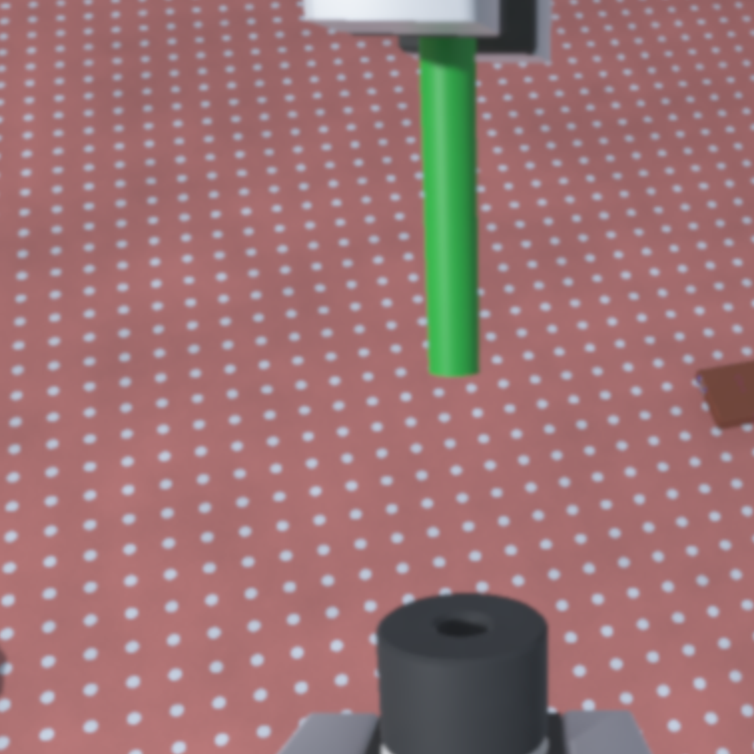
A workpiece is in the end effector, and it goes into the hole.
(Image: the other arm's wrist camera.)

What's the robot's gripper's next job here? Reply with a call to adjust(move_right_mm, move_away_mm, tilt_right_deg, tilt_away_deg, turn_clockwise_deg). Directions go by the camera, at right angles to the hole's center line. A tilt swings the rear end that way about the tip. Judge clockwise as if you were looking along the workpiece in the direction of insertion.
adjust(0.2, 0.0, 0, 0, 0)
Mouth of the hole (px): (462, 623)
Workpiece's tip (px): (454, 371)
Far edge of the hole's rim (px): (462, 613)
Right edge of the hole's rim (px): (489, 622)
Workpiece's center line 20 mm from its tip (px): (448, 109)
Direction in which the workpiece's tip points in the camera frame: [-0.03, 0.94, 0.35]
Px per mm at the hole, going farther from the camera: 4.6
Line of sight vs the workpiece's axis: 78.8°
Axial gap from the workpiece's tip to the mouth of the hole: 23 mm
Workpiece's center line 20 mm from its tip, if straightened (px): (448, 109)
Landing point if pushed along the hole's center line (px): (460, 623)
